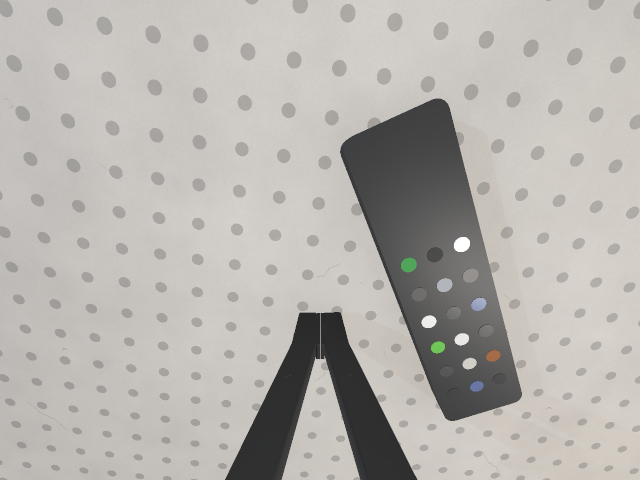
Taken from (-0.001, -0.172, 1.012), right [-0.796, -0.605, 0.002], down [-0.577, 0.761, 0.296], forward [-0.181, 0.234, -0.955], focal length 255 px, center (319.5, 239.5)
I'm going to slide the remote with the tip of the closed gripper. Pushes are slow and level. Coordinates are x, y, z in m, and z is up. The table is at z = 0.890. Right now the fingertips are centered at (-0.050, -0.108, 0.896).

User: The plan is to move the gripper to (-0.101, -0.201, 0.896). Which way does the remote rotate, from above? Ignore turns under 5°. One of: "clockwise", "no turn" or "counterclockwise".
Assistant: clockwise
